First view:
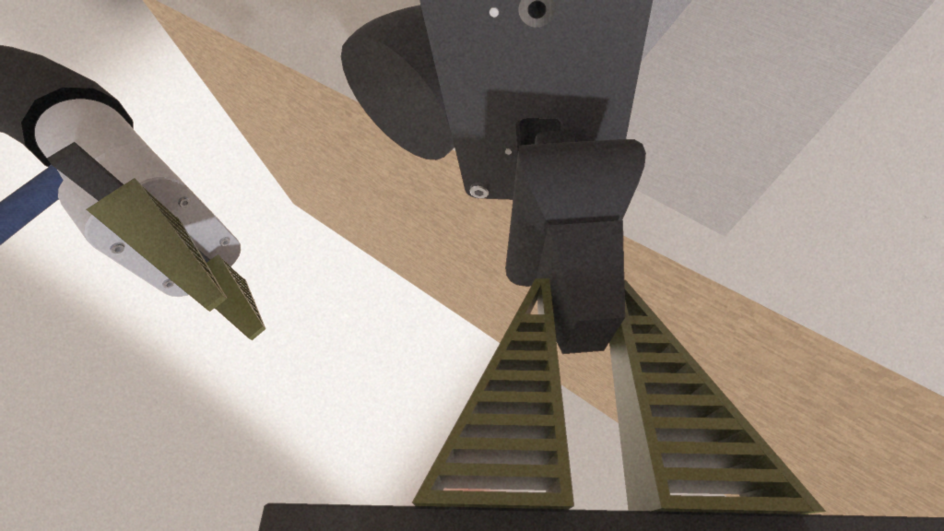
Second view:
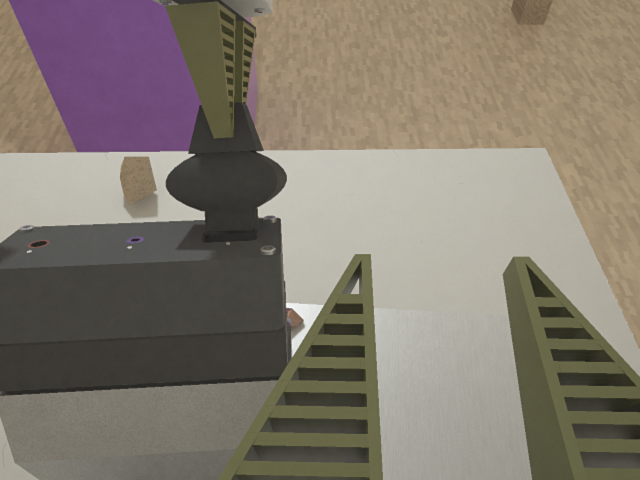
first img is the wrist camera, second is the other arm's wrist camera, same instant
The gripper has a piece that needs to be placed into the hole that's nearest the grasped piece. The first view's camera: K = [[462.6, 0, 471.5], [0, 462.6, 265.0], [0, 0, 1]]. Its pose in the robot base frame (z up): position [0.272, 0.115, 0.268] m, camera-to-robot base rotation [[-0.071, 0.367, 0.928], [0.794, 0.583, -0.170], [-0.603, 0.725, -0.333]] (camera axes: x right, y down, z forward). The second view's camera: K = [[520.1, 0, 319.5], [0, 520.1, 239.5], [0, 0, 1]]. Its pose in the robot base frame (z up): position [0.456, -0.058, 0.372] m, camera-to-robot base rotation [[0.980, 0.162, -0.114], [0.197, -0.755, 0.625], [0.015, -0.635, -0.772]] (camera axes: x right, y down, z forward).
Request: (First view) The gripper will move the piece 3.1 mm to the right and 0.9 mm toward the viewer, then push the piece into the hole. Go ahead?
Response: Not yet. That move goes the wrong way. Tilt the piece's rear end 14° to the left and 2° away from the viewer, pivoting on its tip. Twist it 8° anticlockwise, as seen from its rear end. Move the piece 3.1 mm to the left and 0.9 mm toward the viewer. Then slide it straight in.

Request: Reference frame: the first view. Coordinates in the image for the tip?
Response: (549, 160)

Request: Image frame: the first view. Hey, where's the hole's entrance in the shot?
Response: (540, 151)

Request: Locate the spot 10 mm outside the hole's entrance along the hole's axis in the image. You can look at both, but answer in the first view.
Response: (536, 177)

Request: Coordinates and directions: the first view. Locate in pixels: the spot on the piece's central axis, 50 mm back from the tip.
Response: (585, 309)

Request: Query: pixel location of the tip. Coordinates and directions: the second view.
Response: (232, 229)

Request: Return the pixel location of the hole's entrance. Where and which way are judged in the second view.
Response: (230, 236)

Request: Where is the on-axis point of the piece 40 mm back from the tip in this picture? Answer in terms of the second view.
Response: (226, 143)

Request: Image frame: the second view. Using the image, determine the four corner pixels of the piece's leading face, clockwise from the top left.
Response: (206, 231), (212, 228), (258, 226), (253, 229)

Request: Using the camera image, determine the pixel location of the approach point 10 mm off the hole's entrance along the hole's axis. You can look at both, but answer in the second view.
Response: (228, 215)

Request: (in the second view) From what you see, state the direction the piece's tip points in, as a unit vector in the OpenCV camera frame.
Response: [0.05, 0.99, 0.14]

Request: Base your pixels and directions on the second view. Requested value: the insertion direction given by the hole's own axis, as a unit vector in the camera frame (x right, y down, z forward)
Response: [0.02, 0.92, 0.38]

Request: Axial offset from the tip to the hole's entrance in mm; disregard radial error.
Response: 2.2 mm

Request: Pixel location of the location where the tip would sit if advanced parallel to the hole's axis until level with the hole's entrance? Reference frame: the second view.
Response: (233, 233)

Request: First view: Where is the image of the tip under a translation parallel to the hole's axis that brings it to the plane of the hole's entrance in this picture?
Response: (550, 154)
